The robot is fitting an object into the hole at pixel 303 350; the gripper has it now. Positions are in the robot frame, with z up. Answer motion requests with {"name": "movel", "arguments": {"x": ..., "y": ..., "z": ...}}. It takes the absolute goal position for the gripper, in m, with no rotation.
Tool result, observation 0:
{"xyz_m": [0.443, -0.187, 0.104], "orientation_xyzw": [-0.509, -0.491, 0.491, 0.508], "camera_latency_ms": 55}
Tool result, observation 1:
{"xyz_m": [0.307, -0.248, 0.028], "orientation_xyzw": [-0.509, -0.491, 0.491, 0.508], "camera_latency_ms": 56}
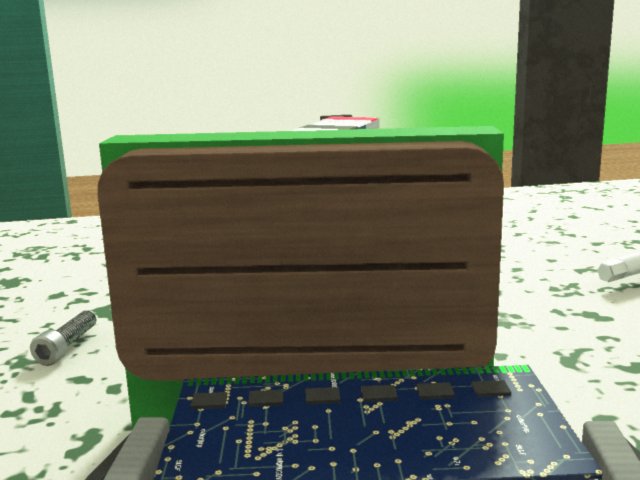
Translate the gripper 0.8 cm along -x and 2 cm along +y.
{"name": "movel", "arguments": {"x": 0.299, "y": -0.228, "z": 0.028}}
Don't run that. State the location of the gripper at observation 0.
[0.443, -0.187, 0.104]
